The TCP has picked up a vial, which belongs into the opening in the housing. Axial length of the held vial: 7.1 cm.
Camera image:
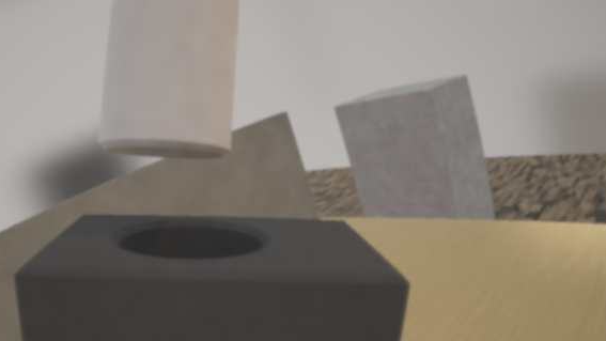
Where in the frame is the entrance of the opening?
[190, 236]
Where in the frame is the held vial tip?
[164, 153]
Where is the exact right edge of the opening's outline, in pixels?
[262, 236]
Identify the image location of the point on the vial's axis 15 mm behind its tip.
[170, 67]
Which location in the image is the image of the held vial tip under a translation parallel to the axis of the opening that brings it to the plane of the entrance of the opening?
[164, 230]
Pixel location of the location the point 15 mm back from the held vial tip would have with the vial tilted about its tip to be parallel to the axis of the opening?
[165, 64]
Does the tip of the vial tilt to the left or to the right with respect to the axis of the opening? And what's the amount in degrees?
3° left
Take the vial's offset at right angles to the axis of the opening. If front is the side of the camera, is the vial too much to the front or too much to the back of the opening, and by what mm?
Too much to the back, 3.6 mm.
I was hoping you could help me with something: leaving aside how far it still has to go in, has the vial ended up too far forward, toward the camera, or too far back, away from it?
back
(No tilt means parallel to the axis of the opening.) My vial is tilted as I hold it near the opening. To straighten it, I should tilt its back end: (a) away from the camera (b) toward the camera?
b
